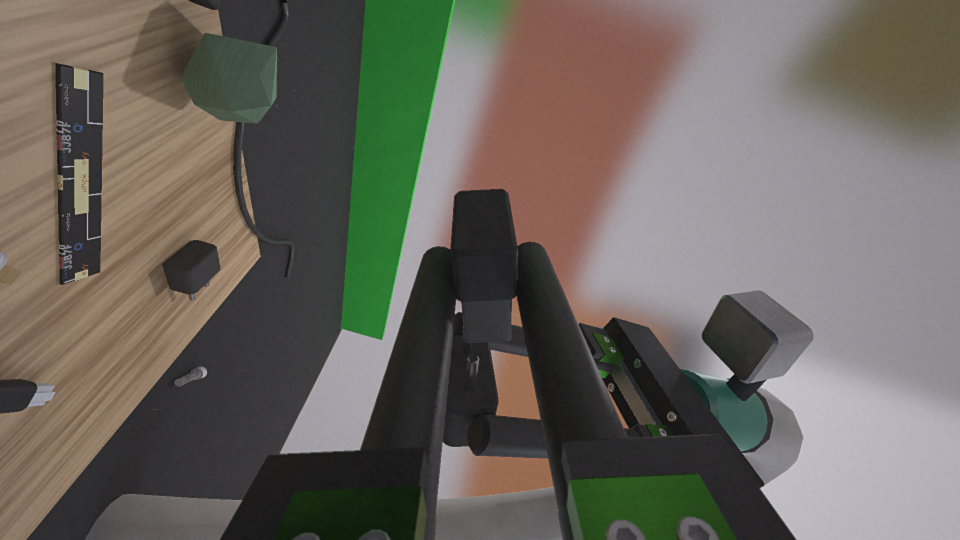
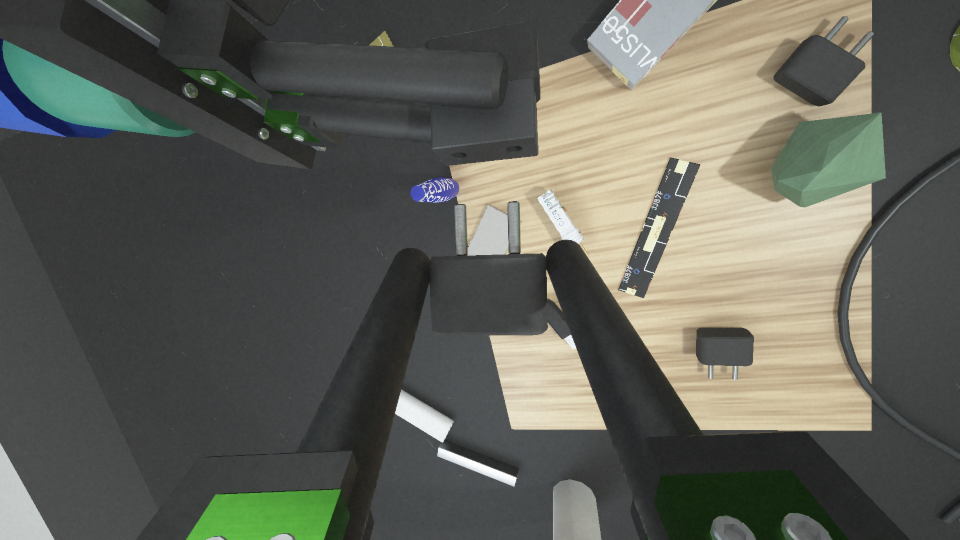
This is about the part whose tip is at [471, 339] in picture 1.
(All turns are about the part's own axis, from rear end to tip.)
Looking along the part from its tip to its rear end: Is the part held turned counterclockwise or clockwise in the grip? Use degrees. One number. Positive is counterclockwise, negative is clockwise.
-6.3
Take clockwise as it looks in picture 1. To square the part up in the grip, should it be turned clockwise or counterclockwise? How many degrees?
counterclockwise, 6.3°
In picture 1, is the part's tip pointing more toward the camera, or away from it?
toward
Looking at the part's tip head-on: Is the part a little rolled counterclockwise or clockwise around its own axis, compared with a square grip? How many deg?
clockwise, 6.3°
